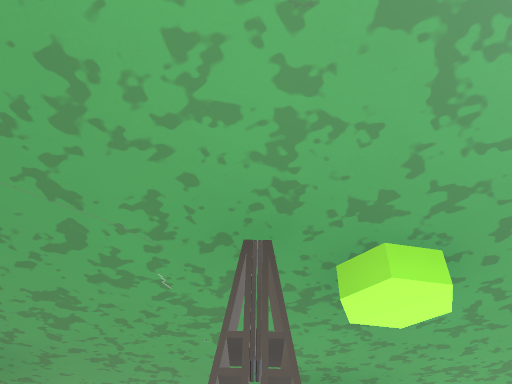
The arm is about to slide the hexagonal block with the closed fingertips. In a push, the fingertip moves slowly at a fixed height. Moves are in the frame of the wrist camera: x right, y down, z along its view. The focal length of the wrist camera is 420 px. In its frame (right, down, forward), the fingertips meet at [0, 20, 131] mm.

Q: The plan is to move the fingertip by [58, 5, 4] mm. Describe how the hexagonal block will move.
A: It slides, and turns clockwise by about 45° (seen from above).

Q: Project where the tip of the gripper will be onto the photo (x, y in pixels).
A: [436, 268]

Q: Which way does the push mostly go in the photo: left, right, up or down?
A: right

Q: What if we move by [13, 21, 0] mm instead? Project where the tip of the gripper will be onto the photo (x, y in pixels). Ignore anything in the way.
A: [298, 321]

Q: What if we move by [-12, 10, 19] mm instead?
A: [223, 274]
